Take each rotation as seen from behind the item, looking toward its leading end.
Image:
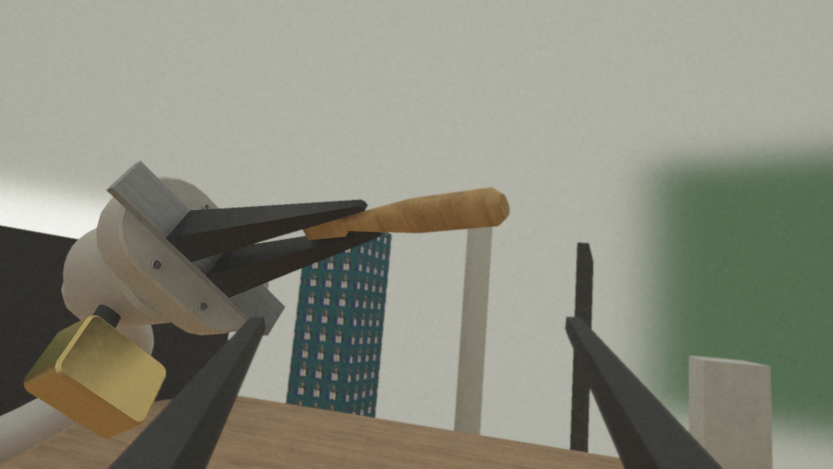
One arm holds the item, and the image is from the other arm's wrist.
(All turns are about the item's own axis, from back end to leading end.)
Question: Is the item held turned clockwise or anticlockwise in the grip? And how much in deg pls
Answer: anticlockwise, 9 degrees
